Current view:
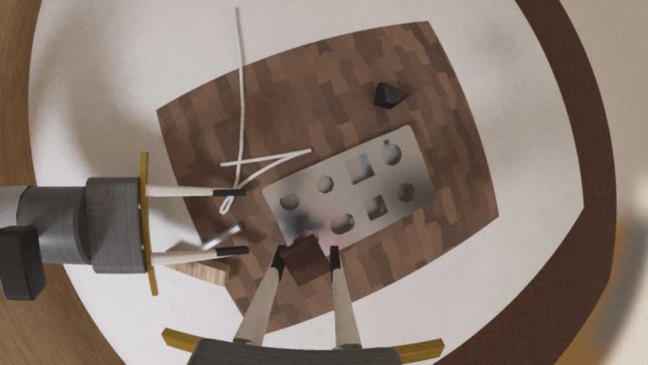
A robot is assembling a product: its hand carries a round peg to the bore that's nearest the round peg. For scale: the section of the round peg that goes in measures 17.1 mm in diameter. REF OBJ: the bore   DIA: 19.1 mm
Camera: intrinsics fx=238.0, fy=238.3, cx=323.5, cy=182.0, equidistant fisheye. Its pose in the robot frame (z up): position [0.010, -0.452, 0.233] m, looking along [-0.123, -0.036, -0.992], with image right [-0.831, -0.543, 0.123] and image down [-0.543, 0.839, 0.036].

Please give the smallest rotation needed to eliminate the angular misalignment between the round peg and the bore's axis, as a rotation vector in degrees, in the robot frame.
[-3, 0, 0]
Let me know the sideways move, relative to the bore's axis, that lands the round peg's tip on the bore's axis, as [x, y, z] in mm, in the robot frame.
[-4.6, -4.1, 0.0]
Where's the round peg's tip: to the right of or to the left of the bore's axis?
Left
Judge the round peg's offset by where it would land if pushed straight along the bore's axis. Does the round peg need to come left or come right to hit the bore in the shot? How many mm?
Right, 6.1 mm
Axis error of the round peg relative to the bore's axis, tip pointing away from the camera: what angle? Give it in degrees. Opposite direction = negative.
3
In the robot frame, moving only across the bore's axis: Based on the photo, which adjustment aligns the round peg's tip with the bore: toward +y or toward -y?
-y
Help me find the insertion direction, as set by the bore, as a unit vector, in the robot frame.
[0.00, 0.00, -1.00]
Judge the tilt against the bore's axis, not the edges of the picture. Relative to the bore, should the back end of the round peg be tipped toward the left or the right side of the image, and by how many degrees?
Toward the left side, 2 degrees
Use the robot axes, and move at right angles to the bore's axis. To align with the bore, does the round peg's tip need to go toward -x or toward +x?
-x
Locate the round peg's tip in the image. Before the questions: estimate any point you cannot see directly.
x=302, y=245
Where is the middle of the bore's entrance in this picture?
x=308, y=240
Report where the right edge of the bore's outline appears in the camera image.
x=318, y=238
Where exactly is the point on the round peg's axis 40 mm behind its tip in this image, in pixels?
x=305, y=259
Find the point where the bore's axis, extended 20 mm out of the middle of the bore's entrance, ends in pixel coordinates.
x=309, y=246
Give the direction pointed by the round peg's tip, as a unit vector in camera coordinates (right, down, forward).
[-0.15, 0.01, 0.99]
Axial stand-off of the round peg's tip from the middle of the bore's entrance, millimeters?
Hard to tell at this size: roughly 8 to 31 mm. A closer look would settle it.
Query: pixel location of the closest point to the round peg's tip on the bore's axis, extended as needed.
x=309, y=244
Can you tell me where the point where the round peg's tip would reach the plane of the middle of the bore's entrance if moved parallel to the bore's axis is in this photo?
x=301, y=241
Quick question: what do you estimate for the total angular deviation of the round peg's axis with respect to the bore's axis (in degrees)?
3°
